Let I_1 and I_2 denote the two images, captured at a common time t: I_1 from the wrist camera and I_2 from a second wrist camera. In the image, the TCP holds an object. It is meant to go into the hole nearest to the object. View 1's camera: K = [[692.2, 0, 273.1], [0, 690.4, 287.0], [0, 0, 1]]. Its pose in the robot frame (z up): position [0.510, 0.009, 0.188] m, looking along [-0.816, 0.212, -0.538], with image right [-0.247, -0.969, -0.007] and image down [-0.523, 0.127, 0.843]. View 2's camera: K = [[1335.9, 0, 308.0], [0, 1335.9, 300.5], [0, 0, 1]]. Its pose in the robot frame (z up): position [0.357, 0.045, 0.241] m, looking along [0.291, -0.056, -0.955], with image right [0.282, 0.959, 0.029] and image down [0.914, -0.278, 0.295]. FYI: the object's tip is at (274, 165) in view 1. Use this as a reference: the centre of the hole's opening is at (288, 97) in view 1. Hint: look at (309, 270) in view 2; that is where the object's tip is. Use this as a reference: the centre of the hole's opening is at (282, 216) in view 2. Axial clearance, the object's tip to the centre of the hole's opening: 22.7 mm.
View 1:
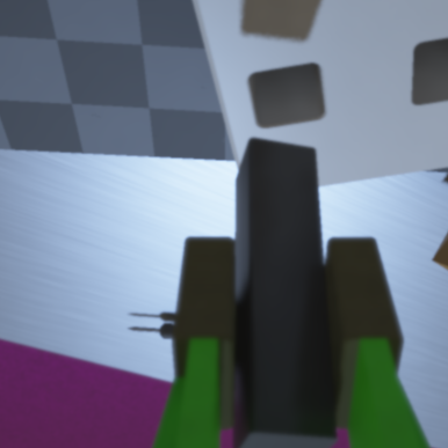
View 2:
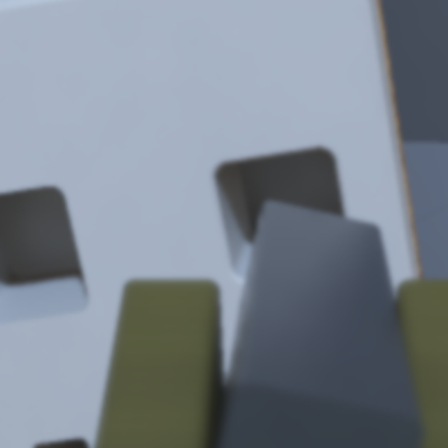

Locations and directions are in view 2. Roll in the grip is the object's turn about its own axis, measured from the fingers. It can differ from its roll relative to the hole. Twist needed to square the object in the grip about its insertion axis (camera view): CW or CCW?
CCW
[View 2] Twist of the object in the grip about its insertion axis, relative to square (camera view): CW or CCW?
CW
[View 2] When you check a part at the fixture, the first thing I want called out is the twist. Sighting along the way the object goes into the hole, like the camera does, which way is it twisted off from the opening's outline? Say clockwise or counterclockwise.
clockwise
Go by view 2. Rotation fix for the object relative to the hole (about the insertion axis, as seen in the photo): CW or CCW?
CCW
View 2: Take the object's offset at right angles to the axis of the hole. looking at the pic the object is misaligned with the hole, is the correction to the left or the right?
to the left
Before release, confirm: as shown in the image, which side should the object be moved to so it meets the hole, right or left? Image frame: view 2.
Left
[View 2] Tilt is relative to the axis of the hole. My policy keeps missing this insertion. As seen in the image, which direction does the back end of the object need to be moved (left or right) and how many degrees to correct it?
Left, 3.0 degrees
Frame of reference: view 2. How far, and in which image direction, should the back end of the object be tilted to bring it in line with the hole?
3.0° to the left
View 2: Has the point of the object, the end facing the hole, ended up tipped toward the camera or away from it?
Away from it
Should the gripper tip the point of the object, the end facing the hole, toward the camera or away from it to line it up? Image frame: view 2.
Toward the camera
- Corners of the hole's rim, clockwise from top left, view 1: (246, 74), (320, 62), (326, 117), (258, 128)
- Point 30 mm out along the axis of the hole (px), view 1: (301, 192)
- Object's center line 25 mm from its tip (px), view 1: (277, 260)
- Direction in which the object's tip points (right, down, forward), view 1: [-0.02, -0.85, 0.53]
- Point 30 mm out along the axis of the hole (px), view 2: (261, 280)
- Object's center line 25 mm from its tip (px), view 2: (309, 332)
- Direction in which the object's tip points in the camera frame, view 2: [0.00, -0.28, 0.96]
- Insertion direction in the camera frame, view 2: [0.06, -0.31, 0.95]
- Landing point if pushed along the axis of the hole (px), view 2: (319, 222)
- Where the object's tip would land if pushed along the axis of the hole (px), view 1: (266, 94)
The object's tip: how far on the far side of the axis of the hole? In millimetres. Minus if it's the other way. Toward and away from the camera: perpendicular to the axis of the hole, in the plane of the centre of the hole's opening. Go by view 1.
-1.6
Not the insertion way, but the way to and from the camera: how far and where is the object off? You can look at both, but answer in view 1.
1.6 mm too close to the camera
